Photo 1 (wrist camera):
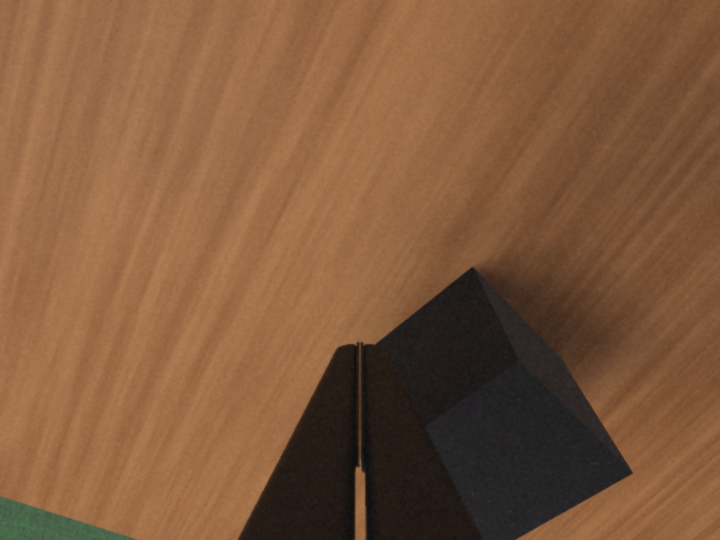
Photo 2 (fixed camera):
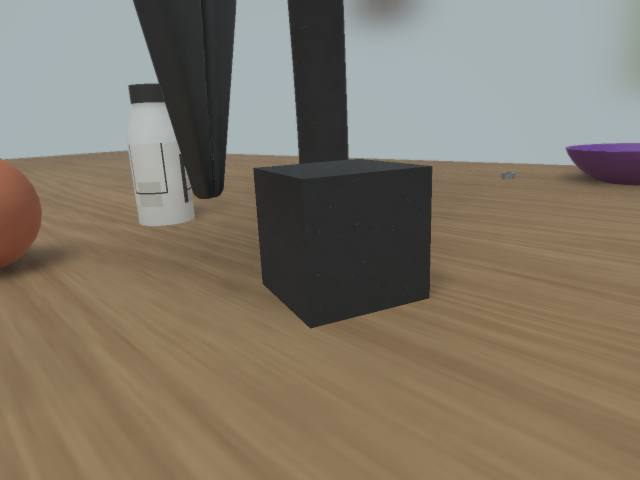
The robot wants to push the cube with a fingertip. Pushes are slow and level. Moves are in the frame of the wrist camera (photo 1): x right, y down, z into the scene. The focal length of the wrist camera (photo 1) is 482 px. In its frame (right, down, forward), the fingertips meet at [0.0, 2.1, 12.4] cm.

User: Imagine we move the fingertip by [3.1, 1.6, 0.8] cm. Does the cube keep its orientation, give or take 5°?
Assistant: No

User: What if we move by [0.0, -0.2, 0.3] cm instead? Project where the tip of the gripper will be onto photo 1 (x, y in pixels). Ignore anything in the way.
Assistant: [359, 340]

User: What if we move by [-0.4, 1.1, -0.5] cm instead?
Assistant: [342, 401]
